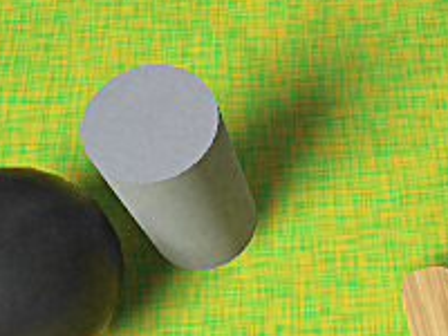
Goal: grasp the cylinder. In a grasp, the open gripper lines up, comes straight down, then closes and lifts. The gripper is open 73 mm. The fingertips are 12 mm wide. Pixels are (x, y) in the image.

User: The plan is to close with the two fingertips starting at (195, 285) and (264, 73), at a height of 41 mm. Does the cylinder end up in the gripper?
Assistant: No.
